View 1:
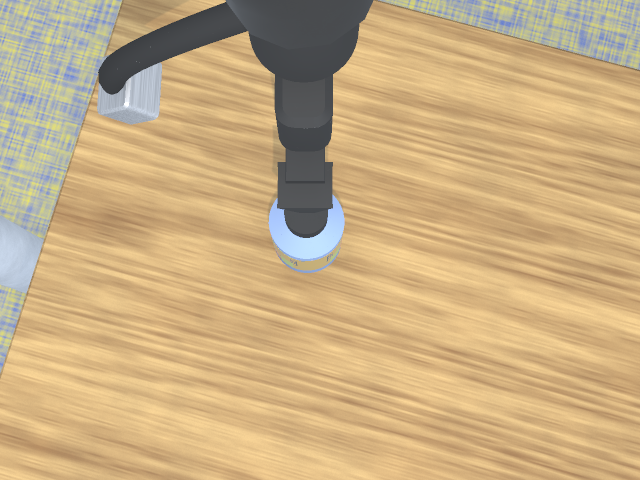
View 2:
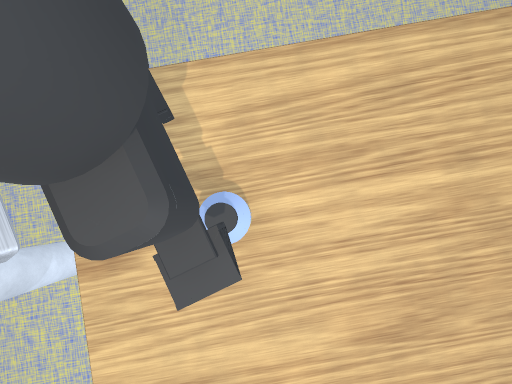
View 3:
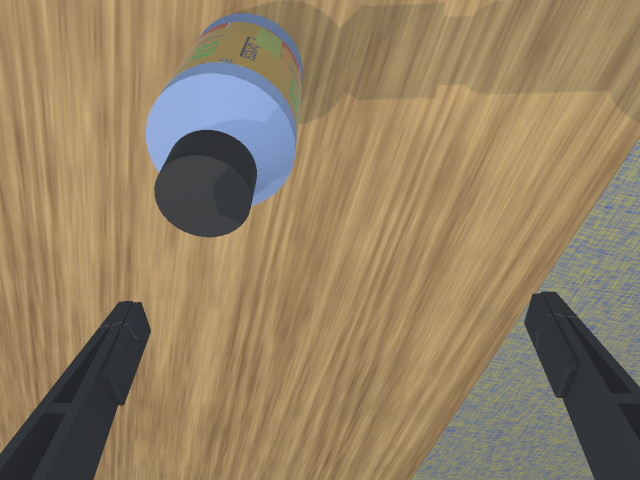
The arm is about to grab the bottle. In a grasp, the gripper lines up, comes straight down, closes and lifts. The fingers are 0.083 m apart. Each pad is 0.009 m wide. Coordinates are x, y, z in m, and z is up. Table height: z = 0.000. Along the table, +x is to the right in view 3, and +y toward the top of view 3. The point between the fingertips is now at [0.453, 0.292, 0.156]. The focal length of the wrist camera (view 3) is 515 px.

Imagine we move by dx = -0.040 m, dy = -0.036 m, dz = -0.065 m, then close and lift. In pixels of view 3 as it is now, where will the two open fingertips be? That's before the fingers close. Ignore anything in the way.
[106, 258] and [334, 253]

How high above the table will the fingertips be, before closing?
0.091 m

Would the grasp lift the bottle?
No.

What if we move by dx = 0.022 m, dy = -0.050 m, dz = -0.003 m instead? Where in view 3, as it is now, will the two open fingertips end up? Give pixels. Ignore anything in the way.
[261, 432] and [557, 427]

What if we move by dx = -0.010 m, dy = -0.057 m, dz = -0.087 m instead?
[206, 263] and [403, 258]

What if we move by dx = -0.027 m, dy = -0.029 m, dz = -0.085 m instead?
[153, 212] and [368, 206]

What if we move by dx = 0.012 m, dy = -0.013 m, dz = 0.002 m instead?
[209, 359] and [570, 352]

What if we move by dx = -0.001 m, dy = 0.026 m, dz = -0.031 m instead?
[158, 144] and [509, 133]

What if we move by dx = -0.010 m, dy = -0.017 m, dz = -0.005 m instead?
[126, 349] and [463, 343]

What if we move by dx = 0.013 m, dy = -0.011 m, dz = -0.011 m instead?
[221, 318] and [556, 311]
